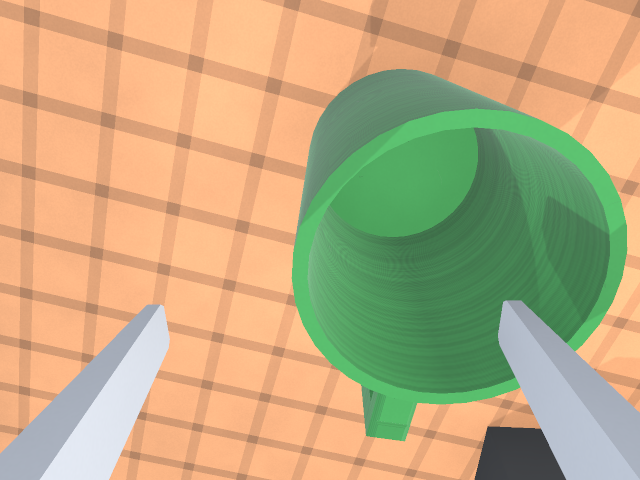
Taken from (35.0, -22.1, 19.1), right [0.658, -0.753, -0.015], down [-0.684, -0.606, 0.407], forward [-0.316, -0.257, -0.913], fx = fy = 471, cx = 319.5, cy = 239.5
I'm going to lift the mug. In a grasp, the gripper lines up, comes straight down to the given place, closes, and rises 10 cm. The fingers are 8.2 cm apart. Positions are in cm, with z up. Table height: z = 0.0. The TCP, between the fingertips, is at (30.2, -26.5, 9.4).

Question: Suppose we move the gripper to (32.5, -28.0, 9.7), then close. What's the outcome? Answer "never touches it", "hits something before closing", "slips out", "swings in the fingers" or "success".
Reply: success

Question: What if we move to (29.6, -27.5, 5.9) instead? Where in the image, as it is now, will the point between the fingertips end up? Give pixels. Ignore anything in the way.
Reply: (342, 288)

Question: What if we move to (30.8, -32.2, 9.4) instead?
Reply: (503, 424)

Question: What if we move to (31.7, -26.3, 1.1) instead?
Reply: (351, 175)

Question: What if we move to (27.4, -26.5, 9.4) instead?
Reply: (260, 388)
